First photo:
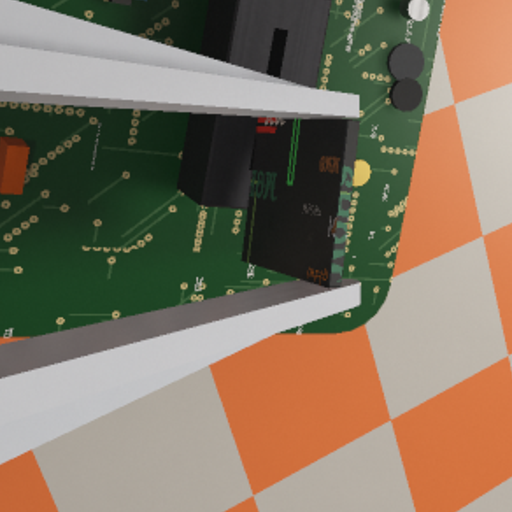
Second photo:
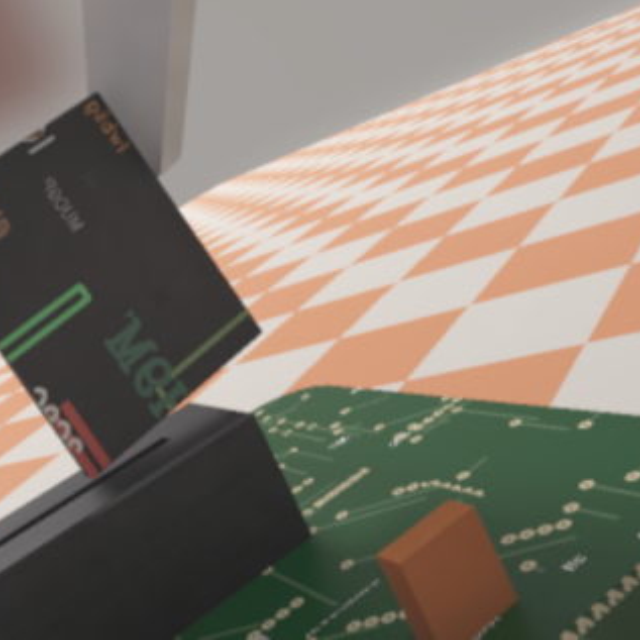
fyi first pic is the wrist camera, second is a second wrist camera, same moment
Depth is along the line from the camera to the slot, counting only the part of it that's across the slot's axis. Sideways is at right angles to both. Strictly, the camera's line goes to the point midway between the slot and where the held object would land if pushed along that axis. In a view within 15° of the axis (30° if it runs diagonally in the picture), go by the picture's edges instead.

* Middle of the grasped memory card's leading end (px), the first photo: (255, 189)
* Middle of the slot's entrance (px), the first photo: (268, 100)
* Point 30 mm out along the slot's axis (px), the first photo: (344, 131)
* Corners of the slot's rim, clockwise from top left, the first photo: (274, 27), (288, 30), (262, 171), (249, 170)
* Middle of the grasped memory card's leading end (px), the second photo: (178, 402)
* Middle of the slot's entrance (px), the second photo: (65, 501)
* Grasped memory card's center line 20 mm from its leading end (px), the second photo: (70, 246)
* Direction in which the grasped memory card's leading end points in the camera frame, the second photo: [0.56, 0.82, 0.04]
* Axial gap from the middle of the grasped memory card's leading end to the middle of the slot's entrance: 3 mm
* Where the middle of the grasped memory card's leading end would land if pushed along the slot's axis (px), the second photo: (189, 425)
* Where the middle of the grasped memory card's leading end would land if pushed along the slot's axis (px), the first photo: (249, 185)

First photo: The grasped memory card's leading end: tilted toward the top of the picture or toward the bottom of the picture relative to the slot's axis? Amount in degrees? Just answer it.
8.8° down

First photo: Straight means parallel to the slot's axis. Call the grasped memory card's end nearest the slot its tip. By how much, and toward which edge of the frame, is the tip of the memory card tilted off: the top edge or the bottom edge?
8.8° toward the bottom edge

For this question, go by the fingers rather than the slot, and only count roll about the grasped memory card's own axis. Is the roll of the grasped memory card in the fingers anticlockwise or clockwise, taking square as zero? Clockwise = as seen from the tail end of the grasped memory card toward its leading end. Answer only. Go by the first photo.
Clockwise

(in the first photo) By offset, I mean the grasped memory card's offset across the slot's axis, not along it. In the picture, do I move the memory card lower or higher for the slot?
Move it higher in the picture.

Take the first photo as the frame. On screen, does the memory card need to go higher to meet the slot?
Yes

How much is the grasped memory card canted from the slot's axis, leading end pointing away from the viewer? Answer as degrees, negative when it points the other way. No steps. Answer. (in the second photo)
1.3

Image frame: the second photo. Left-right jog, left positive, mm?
15 mm
